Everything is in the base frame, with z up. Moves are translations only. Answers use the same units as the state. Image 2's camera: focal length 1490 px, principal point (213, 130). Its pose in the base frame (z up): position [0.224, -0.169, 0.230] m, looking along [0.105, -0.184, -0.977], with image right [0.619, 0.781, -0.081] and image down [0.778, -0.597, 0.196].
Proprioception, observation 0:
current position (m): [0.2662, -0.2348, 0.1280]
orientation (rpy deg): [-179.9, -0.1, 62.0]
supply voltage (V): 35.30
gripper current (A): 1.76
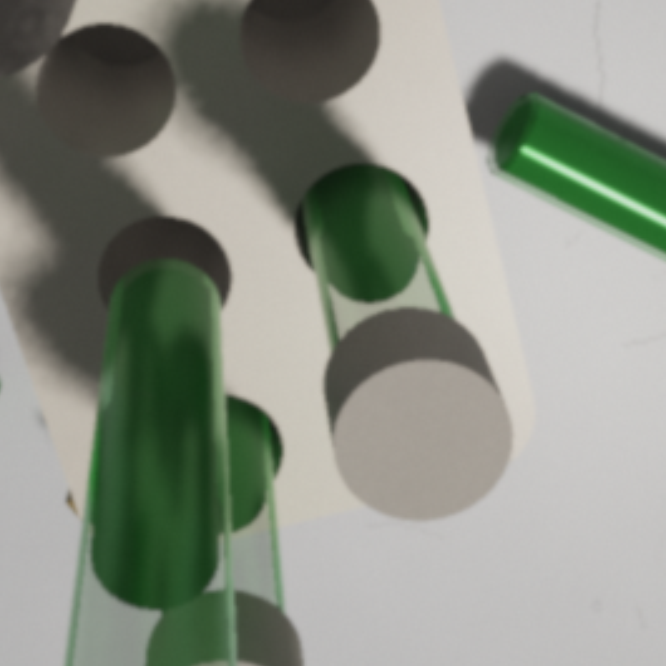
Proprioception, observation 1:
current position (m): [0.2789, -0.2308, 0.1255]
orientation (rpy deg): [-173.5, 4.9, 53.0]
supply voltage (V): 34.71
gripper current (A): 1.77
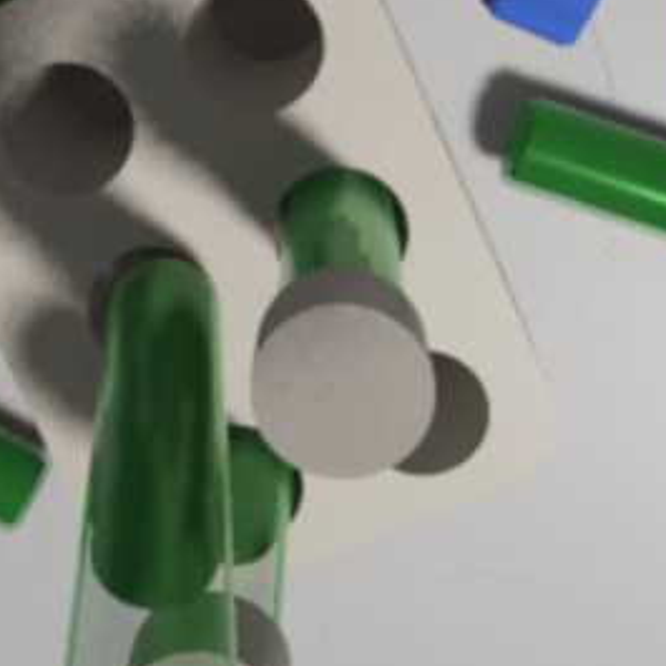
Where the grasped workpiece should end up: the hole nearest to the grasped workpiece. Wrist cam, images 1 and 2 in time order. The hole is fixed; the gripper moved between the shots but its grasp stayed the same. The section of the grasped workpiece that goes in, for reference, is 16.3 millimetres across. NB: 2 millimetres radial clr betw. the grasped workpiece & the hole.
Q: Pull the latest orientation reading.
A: [-173.5, 4.9, 53.0]
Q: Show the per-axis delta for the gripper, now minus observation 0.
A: [0.0127, 0.0040, -0.0025]
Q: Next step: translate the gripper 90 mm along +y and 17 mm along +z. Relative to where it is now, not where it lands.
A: [0.0000, 0.0900, 0.0170]
